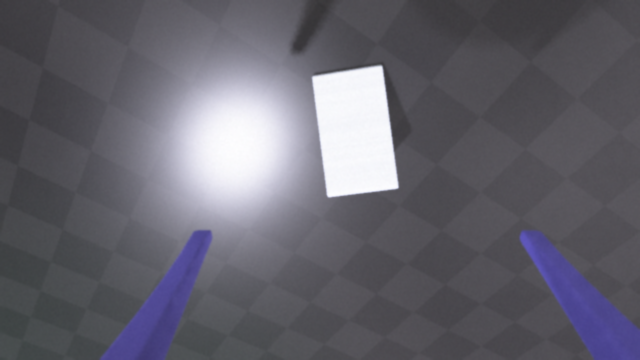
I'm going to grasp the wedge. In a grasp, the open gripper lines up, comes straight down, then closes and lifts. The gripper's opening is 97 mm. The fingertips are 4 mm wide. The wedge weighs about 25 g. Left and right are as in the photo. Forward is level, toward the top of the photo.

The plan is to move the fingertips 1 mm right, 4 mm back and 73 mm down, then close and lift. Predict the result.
It's held firmly, and lifts cleanly.
